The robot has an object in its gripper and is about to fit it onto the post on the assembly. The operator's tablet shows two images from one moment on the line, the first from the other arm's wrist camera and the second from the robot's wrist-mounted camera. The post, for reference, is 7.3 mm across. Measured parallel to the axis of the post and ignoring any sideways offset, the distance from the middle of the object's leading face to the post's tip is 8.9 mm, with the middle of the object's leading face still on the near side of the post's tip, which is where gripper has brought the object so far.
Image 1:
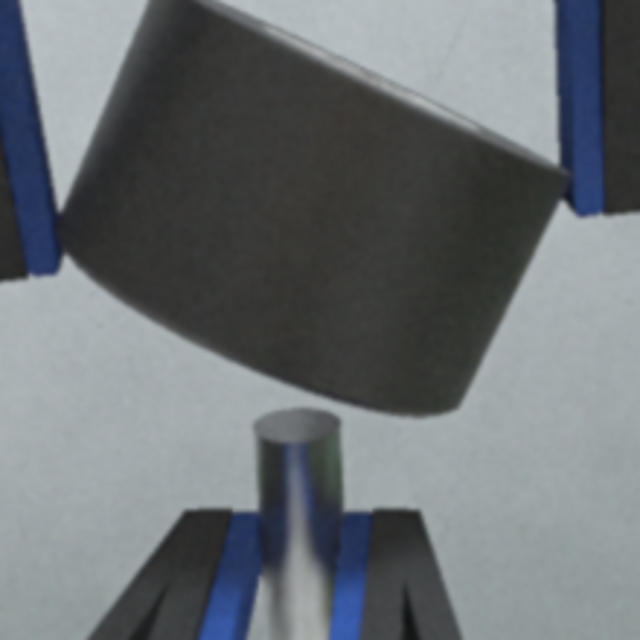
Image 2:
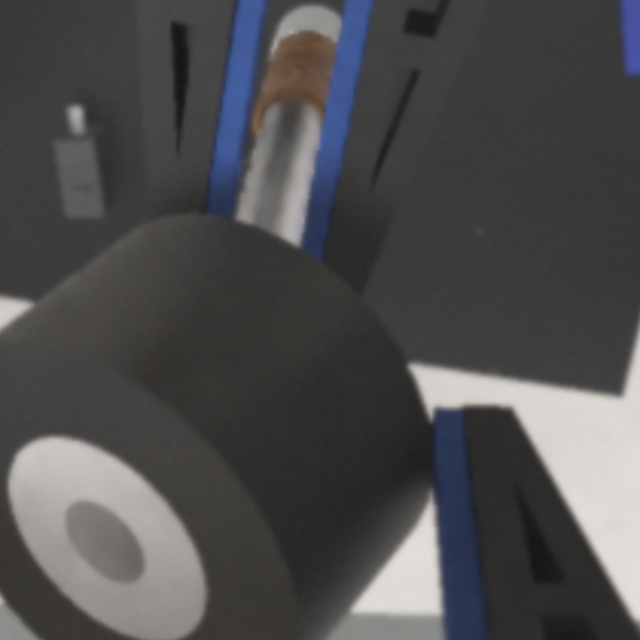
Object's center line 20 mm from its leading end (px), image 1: [365, 89]
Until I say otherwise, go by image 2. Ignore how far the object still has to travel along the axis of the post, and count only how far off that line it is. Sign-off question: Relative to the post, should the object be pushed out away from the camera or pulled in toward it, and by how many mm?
In toward the camera, 0.8 mm
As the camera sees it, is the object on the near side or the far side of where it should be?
the far side
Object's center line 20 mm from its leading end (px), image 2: [112, 534]
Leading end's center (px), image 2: [259, 392]
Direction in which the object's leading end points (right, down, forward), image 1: [-0.43, 0.88, 0.19]
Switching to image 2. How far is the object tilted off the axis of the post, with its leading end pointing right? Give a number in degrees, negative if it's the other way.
26
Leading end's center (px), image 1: [261, 318]
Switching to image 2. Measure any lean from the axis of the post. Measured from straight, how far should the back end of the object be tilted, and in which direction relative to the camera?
10°, toward the camera
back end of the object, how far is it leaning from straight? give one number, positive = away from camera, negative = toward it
+10°
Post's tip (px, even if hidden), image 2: [245, 324]
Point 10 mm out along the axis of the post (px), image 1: [290, 308]
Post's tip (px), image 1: [296, 424]
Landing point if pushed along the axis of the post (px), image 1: [268, 420]
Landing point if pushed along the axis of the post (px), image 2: [270, 337]
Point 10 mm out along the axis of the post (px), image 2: [230, 386]
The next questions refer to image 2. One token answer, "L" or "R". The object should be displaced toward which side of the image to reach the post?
L
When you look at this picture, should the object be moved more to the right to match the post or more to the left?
left
